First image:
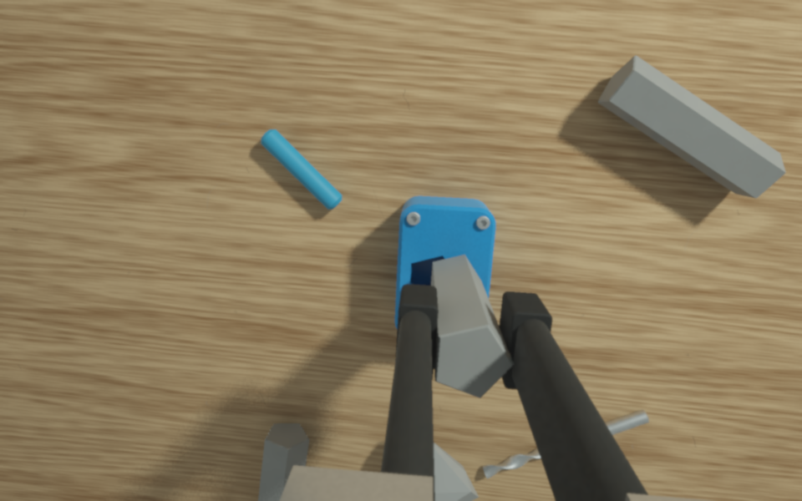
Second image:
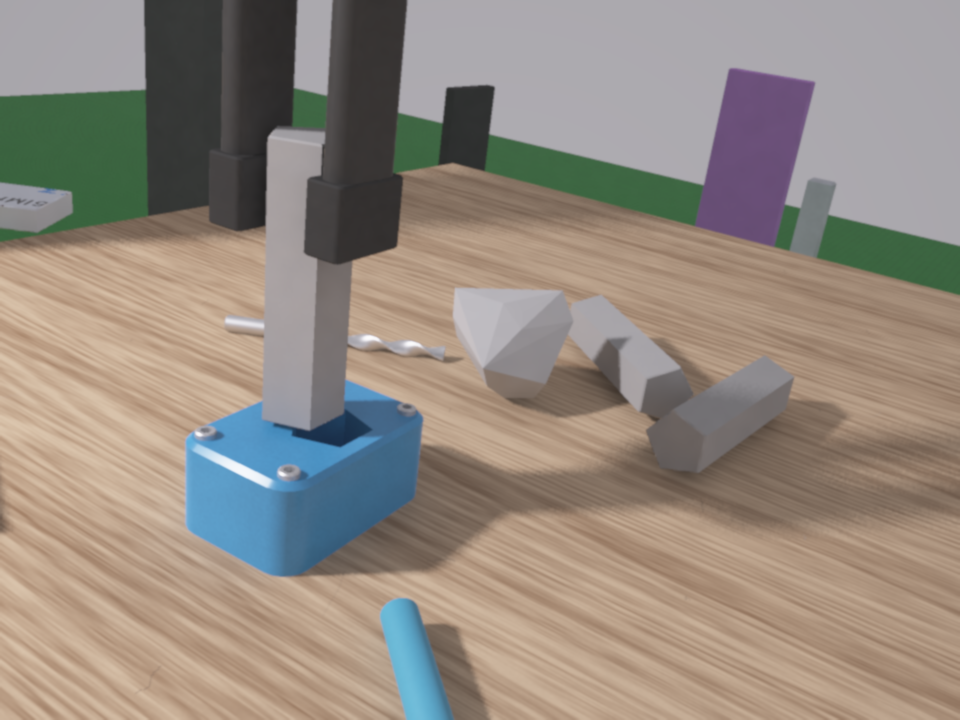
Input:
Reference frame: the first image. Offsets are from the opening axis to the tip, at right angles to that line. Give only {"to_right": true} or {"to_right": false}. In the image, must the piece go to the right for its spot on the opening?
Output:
{"to_right": false}
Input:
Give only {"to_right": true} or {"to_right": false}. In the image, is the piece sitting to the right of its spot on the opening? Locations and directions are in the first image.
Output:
{"to_right": true}
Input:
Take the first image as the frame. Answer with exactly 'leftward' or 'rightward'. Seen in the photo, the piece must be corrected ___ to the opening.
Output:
leftward
